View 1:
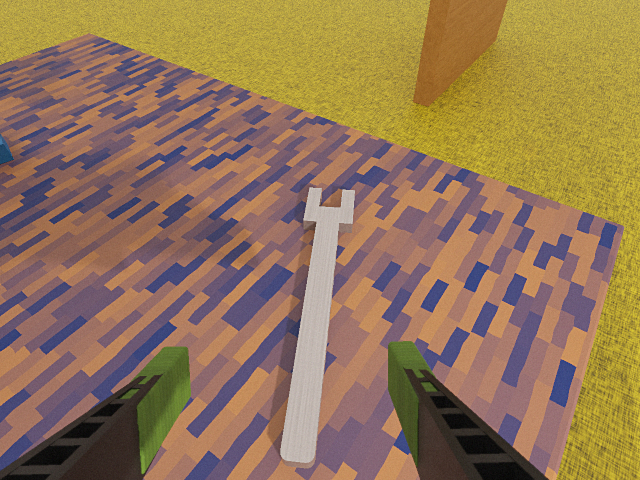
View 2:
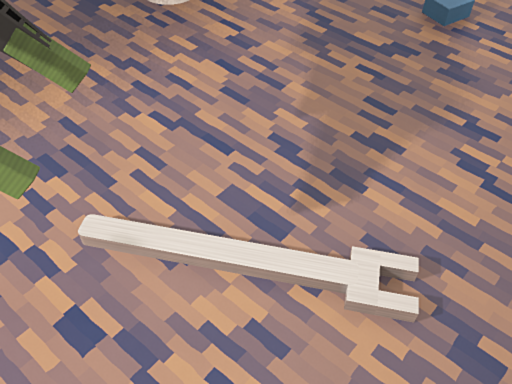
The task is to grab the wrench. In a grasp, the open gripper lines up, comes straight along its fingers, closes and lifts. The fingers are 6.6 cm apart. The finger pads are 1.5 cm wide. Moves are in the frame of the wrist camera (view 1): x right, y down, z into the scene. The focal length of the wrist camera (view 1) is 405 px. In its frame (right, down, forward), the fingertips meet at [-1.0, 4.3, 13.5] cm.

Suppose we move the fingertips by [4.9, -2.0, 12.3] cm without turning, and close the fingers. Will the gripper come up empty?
Yes.

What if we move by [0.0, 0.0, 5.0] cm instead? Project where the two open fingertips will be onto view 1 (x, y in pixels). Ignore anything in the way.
[226, 336] and [370, 332]

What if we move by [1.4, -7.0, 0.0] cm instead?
[231, 160] and [429, 157]

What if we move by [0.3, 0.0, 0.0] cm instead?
[200, 371] and [397, 367]

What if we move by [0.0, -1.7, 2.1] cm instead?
[207, 309] and [378, 306]

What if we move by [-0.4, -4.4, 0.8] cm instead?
[185, 240] and [371, 236]

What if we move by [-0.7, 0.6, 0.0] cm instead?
[168, 390] and [366, 385]

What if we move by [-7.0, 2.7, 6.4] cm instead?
[89, 383] and [223, 380]
